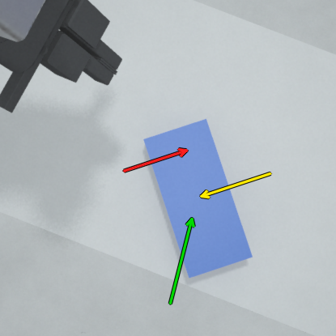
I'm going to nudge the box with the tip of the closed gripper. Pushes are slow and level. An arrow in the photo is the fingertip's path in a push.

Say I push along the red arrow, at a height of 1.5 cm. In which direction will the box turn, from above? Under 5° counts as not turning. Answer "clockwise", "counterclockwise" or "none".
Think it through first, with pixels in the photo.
The push goes from (124, 170) to (186, 150).
In the photo, it goes mostly right.
The center of mass is at (196, 197).
The push's line passes above the center of mass.
Pushing right, above the center of mass, turns it clockwise.
Answer: clockwise
